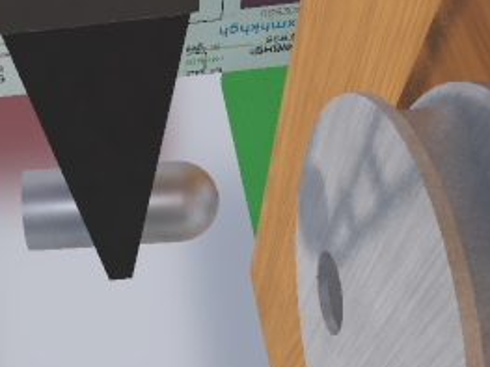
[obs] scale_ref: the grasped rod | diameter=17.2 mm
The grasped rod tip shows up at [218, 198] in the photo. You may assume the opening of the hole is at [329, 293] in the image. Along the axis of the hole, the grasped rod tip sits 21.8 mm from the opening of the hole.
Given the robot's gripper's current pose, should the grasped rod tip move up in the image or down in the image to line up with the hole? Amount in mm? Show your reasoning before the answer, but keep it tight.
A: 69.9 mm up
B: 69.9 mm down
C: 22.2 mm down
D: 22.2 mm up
Tip at [218, 198], hole at [329, 293]
Gap along the axis ≈ 21.8 mm
Pushed straight in, it lands at [322, 188]
Its miss has a component of 105.0 px up in the image
Scale that way ≈ 4.73 px/mm
Offset = 105.0 / 4.73 = 22.2 mm
Answer: C
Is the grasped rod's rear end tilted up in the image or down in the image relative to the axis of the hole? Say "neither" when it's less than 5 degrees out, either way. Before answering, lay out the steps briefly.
Tip at [218, 198]
30 mm back along its center line: [76, 207]
If it were straight, that would be at [76, 213]
The difference has a component of 5.8 px up in the image
At about 4.7 px/mm, that's 5.8 / 4.7 = 1.2 mm
Its rear end leans asin(1.2 / 30) = 2° that way, so its tip points down in the image
Answer: neither
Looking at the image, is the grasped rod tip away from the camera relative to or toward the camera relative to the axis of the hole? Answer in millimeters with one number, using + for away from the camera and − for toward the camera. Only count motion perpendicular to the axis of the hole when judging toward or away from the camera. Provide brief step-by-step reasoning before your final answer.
Tip at [218, 198], hole at [329, 293]
Gap along the axis ≈ 21.8 mm
Pushed straight in, it lands at [322, 188]
Its miss has a component of 3.5 px toward the camera
Scale that way ≈ 1.33 px/mm
Offset = 3.5 / 1.33 = 2.6 mm
Answer: -2.6
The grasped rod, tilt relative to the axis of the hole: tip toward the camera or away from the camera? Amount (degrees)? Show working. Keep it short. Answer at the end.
If it were straight, the grasped rod would be seen about 82° from end-on
It's seen about 83° from end-on
Its rear end leans 83 - 82 = 1° away from the camera, so its tip points toward the camera
Answer: toward, 1 degree
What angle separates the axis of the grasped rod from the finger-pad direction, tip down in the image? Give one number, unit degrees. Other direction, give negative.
+3
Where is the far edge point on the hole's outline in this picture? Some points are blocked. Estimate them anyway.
[317, 291]
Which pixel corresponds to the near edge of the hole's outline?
[342, 294]
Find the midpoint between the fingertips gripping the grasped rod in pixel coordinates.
[114, 218]
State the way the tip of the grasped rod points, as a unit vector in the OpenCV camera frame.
[1.00, -0.06, -0.06]
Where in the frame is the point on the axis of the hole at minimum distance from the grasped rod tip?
[226, 303]
